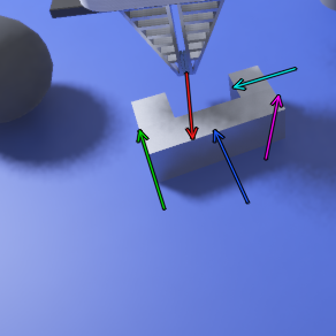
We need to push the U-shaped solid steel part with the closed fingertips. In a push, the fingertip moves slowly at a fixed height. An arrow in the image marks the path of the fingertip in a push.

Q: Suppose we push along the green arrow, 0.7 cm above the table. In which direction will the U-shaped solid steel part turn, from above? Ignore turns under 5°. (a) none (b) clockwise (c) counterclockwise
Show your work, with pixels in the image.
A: The push goes from [164, 208] to [139, 131].
In the image, it goes mostly up.
The center of mass is at [212, 124]. Projected to the push's height, it's at [213, 131].
The push's line passes left of the center of mass.
Pushing up, left of the center of mass, turns it clockwise.
Answer: b
